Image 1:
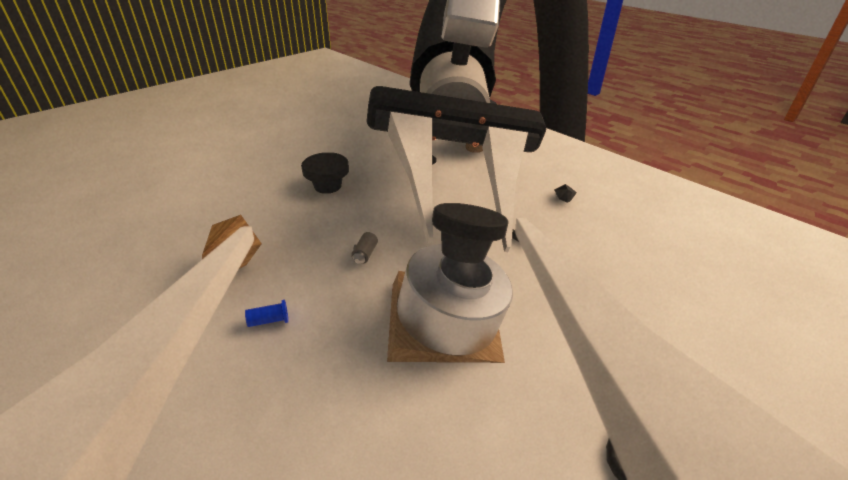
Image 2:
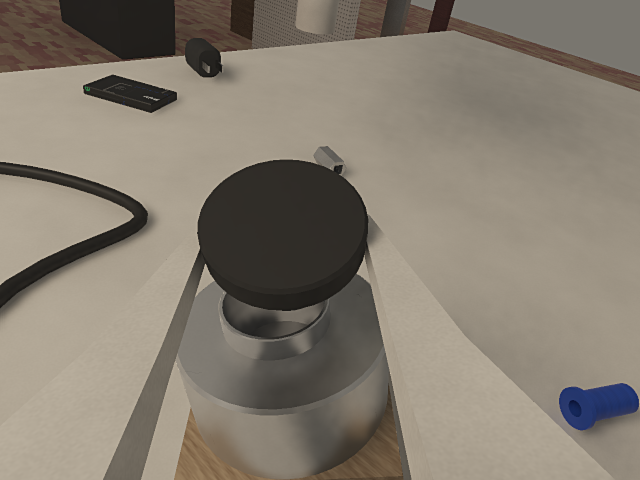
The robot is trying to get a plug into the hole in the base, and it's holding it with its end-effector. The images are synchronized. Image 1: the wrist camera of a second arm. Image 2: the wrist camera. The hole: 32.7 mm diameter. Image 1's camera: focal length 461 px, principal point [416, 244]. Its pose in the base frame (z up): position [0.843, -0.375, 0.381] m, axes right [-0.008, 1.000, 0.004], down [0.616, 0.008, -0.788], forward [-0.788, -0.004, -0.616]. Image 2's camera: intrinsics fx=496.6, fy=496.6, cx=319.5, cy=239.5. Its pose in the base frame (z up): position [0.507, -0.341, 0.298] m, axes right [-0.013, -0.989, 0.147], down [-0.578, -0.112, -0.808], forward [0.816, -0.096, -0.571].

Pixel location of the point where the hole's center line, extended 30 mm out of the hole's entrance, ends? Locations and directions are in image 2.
[262, 220]
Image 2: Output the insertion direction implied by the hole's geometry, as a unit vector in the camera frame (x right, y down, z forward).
[0.05, 0.81, 0.58]
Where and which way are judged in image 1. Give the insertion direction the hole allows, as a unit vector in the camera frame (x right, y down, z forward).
[-0.20, 0.77, 0.60]
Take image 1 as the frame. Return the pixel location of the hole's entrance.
[467, 269]
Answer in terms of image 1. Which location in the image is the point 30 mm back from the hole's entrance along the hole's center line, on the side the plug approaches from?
[480, 231]
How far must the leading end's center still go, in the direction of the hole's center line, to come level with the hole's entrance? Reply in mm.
10.7 mm
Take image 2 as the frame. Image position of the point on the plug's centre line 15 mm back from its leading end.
[285, 243]
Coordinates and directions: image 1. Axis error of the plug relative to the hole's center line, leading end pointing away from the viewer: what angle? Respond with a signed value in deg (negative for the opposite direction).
-17
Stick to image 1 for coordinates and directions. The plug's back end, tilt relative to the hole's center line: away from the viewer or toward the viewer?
Away
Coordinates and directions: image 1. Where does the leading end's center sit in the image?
[463, 254]
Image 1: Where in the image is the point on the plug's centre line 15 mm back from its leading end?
[467, 231]
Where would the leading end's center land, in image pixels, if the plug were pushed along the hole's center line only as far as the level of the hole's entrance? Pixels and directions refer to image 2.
[291, 298]
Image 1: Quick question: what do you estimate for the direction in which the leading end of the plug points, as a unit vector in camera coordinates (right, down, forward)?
[-0.15, 0.93, 0.32]
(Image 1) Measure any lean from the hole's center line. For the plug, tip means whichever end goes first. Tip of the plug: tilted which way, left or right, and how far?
8° to the right
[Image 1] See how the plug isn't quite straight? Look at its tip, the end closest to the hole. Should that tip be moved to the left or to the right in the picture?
Left
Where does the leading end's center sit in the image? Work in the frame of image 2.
[288, 272]
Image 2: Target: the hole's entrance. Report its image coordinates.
[273, 299]
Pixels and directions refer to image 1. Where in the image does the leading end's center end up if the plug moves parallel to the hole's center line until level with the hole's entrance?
[458, 267]
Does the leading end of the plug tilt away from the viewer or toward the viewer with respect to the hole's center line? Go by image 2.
Away
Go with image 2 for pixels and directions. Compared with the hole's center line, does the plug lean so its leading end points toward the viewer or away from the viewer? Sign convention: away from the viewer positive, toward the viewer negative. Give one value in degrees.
19
